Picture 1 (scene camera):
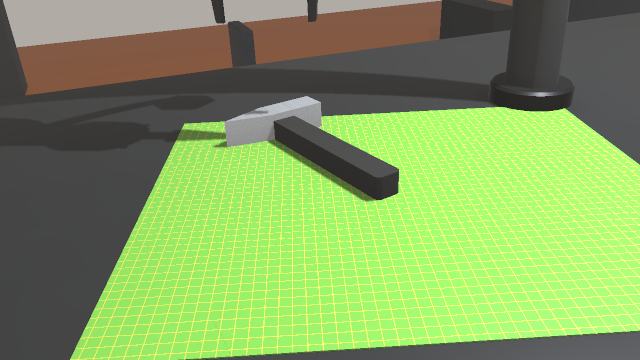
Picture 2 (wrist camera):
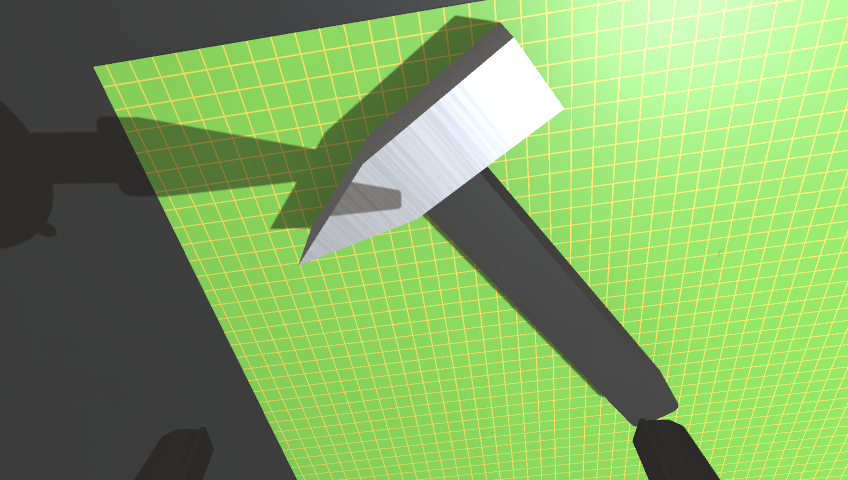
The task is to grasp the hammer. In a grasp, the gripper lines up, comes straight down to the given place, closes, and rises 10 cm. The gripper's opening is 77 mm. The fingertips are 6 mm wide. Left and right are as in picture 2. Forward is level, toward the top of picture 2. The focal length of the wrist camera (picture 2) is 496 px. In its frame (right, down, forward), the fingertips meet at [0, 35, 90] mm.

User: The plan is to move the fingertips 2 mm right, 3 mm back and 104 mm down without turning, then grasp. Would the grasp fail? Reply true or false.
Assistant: true

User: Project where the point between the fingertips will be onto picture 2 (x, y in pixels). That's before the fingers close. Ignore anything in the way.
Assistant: [423, 189]

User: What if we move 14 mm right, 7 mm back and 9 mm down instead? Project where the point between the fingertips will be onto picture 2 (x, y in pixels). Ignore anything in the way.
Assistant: [491, 413]

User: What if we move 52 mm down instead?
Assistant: [420, 267]
